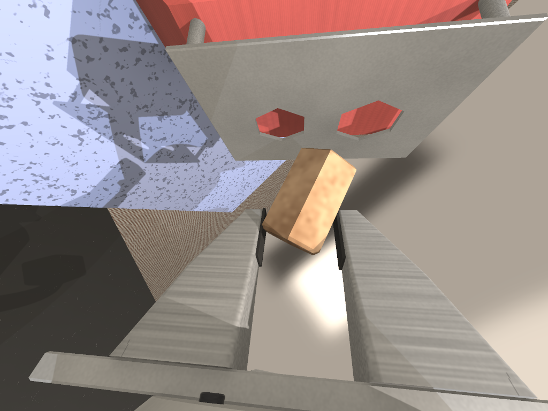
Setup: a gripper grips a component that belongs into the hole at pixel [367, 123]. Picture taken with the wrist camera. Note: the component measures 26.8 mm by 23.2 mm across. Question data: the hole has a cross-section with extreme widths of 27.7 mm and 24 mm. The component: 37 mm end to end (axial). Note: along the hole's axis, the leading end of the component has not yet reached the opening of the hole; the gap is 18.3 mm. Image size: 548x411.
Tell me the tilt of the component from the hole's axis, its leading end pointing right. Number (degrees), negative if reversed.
24

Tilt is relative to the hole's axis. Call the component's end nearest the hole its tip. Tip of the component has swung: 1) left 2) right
2

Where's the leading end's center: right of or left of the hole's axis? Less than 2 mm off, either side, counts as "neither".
Left

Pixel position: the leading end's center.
(327, 163)

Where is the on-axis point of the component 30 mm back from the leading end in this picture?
(296, 226)

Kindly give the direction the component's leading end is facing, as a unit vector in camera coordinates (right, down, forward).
[0.45, -0.88, 0.18]

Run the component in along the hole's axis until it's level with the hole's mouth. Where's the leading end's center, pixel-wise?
(326, 125)
